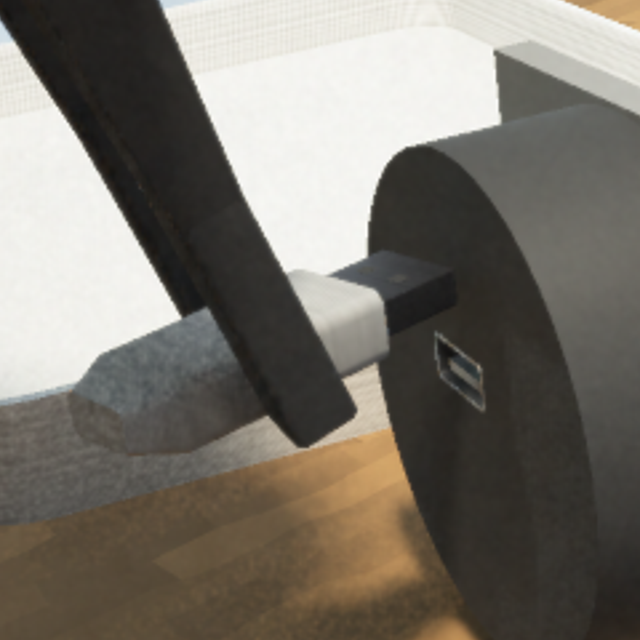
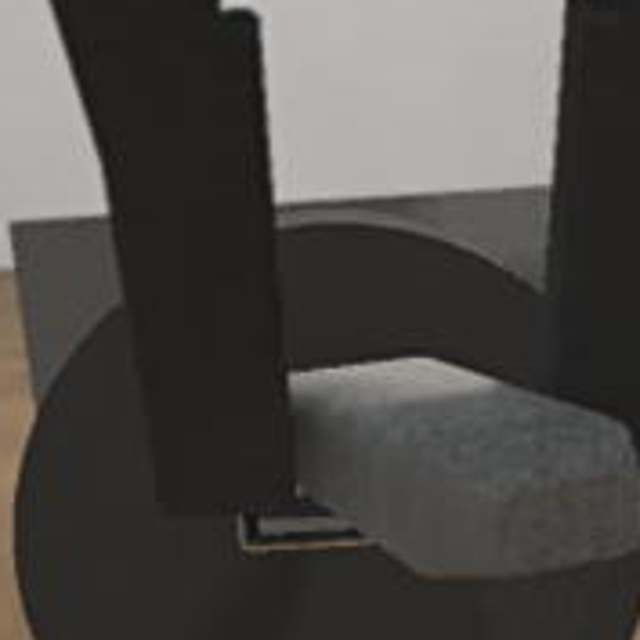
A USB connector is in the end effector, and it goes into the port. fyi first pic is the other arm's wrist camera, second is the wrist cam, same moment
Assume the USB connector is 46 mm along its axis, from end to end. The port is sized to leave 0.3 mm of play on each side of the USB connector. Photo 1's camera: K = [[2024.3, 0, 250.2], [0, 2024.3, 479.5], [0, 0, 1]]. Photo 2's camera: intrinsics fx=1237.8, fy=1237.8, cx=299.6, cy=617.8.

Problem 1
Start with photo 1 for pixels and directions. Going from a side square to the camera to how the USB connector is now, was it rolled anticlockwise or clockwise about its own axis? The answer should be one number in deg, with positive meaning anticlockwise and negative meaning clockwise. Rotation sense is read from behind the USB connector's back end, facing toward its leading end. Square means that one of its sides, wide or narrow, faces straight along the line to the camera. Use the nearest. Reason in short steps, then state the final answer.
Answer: Across its leading end, its midline runs from [418, 257] to [423, 294]
Square to the camera, that would run from [412, 258] to [428, 294]
So it's rolled about 27° clockwise
Final answer: -27

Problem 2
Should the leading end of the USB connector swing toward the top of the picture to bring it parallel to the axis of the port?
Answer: No

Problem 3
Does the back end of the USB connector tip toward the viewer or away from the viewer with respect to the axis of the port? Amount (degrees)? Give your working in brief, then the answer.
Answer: If it were straight, the USB connector would be seen about 71° from end-on
It's seen about 52° from end-on
Its back end leans 71 - 52 = 19° toward the viewer, so its leading end points away from the viewer
Final answer: Toward, 19°

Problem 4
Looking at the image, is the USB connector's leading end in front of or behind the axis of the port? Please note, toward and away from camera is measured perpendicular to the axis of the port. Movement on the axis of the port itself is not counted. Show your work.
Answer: Photo 1: leading end at [420, 276], port at [459, 371]
Photo 2: leading end at [303, 391], port at [307, 518]
Let g be the gap along the axis, d the offset away from photo 1's camera, and s the offset downward in photo 1
s ≈ -11.8 mm
In photo 1 it looks 1.4 mm out along the axis: 0.94 g + 0.34 d + 0.01 s = 1.4
In photo 2 it looks -0.4 mm across the axis (right is positive): -0.89 d + 0.46 s = -0.4
Solving: g = 3.7 mm, d = -5.6 mm
Final answer: In front
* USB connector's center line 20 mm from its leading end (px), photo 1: [288, 336]
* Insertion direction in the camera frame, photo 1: [0.94, -0.26, 0.23]
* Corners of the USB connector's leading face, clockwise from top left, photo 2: [239, 375], [363, 359], [365, 407], [243, 424]
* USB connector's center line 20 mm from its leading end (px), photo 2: [392, 435]
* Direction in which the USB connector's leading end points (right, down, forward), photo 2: [-0.34, -0.33, 0.88]
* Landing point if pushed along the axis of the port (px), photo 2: [304, 384]
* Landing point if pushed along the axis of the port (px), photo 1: [449, 268]
